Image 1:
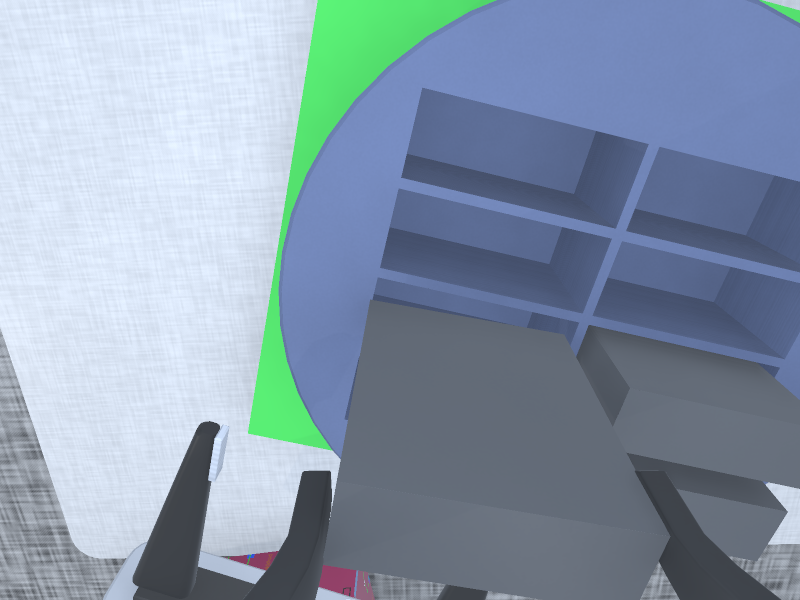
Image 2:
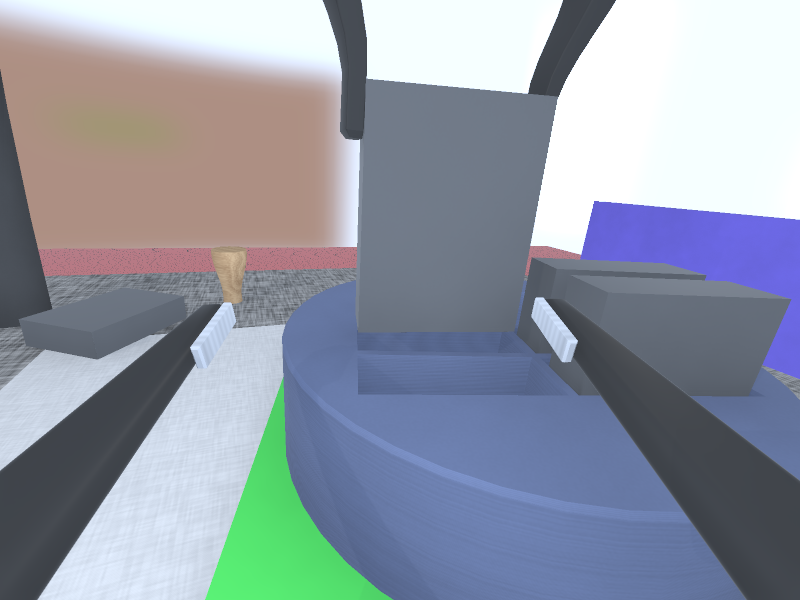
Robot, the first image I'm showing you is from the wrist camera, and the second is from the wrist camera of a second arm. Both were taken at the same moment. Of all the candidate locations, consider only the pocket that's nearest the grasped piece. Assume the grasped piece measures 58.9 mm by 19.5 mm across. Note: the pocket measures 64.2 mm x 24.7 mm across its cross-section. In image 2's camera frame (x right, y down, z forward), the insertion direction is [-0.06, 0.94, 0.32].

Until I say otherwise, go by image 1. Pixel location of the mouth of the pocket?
(468, 335)

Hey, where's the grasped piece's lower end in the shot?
(460, 345)

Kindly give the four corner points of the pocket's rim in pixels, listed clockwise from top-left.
(377, 277), (579, 322), (553, 389), (361, 347)

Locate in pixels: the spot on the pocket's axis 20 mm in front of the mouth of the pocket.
(475, 366)

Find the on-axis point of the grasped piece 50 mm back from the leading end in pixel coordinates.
(476, 449)

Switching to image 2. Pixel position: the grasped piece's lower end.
(432, 321)

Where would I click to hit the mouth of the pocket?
(437, 337)

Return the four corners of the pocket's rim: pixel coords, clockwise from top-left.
(356, 323), (502, 327), (527, 353), (357, 350)

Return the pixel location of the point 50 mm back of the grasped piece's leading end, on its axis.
(445, 188)

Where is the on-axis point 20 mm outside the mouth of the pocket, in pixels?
(442, 290)

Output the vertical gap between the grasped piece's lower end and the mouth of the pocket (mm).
7 mm

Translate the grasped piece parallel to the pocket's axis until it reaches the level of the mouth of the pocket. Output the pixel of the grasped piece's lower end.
(430, 338)

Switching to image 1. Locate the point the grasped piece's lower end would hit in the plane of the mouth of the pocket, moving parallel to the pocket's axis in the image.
(458, 335)

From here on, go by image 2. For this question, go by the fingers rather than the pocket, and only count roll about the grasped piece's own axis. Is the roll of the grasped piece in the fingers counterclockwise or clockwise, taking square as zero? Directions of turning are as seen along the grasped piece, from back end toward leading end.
clockwise

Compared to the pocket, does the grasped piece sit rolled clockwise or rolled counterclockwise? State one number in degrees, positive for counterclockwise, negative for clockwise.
2.7

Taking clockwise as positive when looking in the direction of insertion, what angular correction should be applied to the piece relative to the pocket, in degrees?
2.7°

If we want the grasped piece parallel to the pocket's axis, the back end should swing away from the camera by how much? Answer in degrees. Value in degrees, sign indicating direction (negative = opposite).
0.6

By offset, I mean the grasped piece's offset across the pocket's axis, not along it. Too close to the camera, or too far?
Too close.

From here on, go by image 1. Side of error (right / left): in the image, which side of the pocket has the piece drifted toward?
Left

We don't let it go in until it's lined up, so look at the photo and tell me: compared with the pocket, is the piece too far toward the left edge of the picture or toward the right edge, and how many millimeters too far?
Toward the left edge, 3 mm

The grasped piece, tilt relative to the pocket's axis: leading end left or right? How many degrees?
right, 0.7 deg
